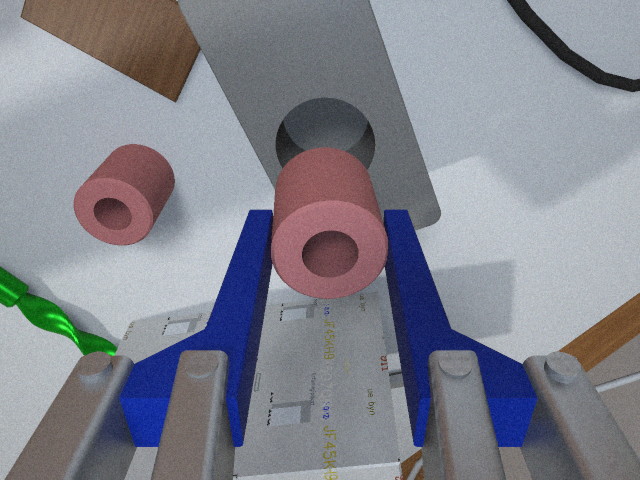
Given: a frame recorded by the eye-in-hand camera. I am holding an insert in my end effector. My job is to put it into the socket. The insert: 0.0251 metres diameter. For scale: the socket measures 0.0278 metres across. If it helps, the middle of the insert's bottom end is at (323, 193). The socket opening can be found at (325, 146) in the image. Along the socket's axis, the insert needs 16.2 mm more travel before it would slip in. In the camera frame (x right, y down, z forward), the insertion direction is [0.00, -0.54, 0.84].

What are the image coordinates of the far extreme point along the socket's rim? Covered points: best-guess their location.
(324, 191)
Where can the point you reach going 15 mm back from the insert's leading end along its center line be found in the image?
(327, 222)
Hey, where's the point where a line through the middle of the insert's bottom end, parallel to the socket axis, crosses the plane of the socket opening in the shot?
(324, 166)
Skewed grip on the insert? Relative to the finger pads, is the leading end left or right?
left
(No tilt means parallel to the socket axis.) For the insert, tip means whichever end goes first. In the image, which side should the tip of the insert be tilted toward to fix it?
Right
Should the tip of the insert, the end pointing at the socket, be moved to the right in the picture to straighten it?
Yes
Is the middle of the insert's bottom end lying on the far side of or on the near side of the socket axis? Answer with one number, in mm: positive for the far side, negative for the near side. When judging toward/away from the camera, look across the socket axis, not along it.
6.0
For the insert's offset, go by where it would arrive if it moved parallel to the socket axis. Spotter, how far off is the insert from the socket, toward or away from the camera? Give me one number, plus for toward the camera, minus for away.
-6.0 mm
